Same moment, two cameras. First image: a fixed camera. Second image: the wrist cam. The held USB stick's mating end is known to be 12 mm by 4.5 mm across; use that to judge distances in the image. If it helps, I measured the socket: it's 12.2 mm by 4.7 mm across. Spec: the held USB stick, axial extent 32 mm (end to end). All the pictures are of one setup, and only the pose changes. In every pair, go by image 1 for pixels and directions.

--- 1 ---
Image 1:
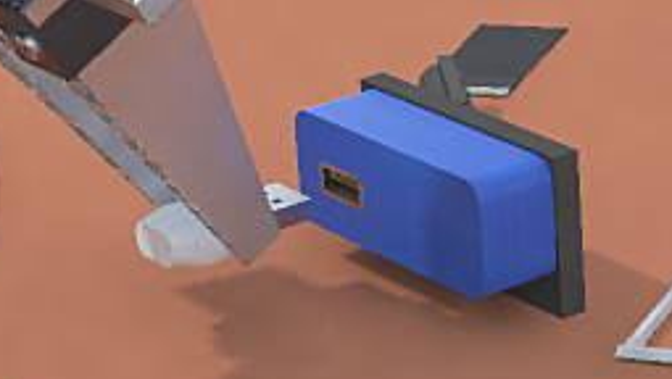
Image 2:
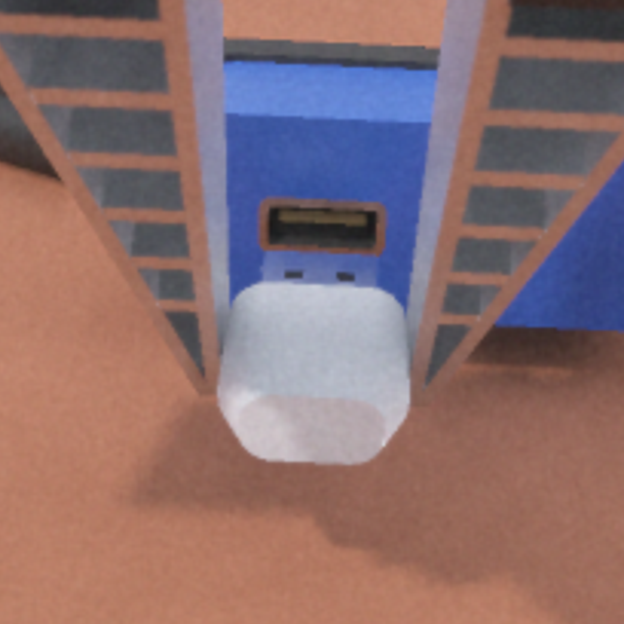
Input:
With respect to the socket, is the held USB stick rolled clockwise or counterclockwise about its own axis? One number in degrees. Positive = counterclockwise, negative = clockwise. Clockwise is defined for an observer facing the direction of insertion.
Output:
0
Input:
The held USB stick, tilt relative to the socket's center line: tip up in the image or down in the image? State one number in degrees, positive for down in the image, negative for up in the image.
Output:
0
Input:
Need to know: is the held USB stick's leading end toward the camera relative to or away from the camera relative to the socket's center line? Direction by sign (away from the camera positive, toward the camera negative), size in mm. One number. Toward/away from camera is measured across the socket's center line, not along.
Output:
0.0
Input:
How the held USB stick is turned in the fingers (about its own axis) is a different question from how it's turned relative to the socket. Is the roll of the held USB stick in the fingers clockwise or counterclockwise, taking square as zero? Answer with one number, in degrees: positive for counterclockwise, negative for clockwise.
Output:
0
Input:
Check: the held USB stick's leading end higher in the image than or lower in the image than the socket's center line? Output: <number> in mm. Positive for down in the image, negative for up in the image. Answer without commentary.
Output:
0.0
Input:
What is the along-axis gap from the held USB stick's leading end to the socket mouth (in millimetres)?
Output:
11.0 mm

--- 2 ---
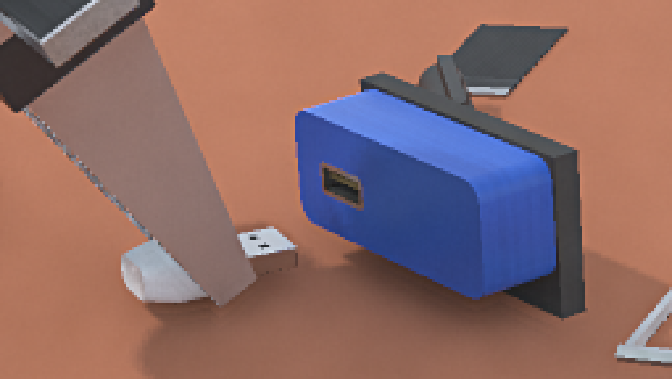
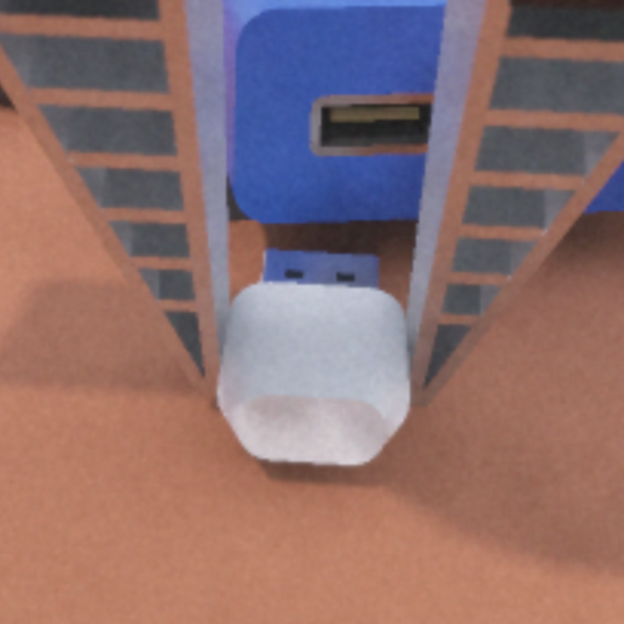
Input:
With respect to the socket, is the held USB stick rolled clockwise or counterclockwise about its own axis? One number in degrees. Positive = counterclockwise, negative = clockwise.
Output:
-1
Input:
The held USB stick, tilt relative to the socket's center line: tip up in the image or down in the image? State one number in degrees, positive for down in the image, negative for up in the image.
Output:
+6
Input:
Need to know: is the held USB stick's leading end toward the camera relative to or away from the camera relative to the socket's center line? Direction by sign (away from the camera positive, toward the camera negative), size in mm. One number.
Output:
+11.6
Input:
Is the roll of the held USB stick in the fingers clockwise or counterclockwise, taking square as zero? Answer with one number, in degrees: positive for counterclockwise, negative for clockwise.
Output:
-1
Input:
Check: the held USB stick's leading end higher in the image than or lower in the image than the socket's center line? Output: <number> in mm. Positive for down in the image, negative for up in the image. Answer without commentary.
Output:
+8.1
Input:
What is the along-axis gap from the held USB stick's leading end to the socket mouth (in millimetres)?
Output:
9.5 mm

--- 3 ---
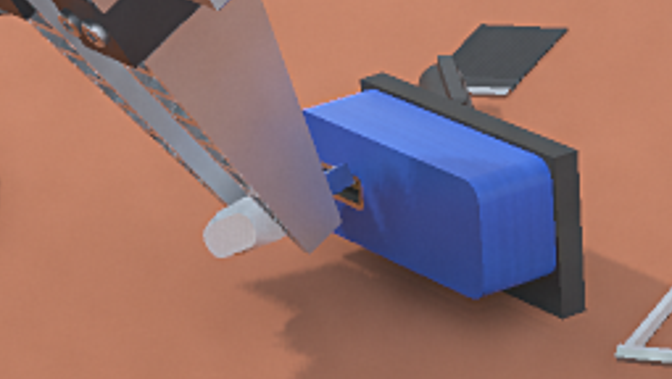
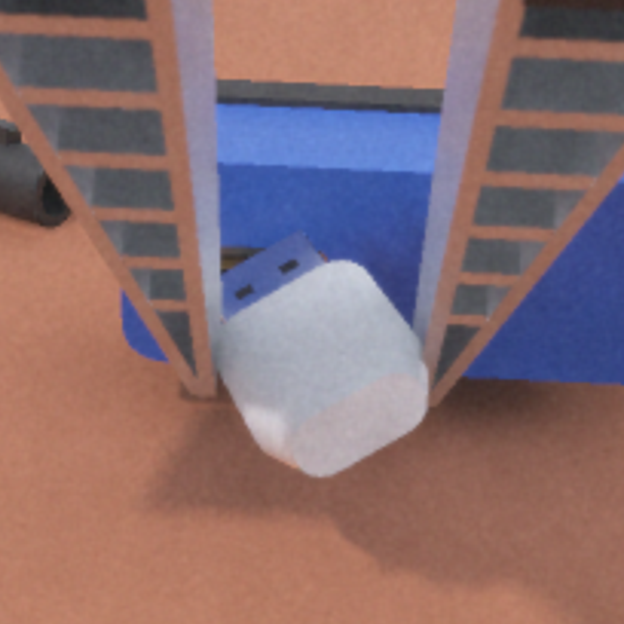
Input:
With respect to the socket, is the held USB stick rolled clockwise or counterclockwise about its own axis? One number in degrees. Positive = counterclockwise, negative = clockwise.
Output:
+27
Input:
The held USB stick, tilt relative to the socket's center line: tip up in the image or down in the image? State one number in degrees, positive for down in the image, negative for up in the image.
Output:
-7
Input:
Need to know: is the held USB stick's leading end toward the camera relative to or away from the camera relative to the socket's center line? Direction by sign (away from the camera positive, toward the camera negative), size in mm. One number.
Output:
-0.7
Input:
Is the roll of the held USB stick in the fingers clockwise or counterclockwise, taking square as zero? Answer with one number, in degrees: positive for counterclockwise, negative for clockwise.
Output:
+27
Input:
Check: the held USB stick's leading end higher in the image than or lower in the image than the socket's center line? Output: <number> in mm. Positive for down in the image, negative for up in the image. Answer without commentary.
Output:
-1.6
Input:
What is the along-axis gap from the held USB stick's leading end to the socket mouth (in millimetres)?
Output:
2.5 mm

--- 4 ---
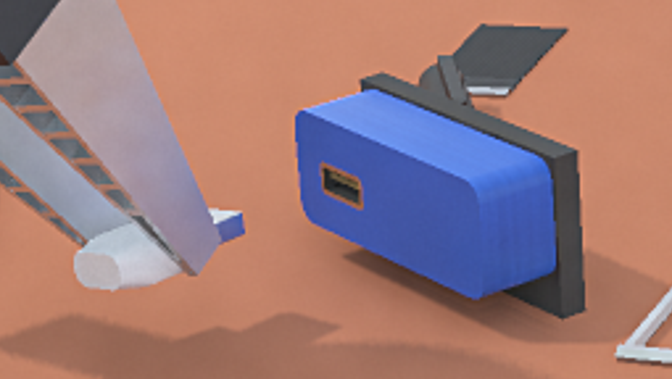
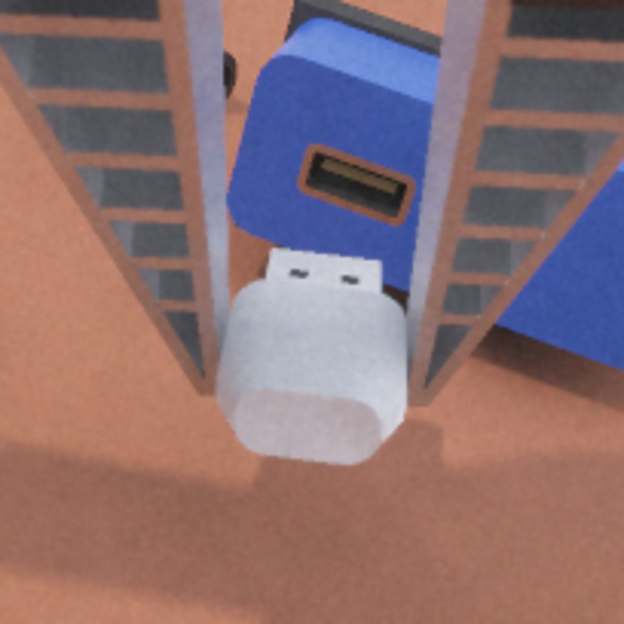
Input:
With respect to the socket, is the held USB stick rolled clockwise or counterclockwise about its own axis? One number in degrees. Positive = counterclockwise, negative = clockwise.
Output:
+9
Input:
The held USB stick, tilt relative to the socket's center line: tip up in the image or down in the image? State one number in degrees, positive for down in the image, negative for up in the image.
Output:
-3
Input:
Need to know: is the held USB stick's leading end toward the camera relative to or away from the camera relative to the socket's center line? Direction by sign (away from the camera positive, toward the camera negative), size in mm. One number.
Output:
-2.9
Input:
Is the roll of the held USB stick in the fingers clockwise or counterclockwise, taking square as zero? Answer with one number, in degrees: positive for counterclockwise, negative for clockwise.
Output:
-4
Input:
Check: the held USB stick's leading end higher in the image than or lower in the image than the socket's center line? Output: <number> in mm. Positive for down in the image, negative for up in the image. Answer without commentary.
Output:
-0.4
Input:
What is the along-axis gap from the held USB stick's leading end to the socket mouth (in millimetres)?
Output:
28.9 mm
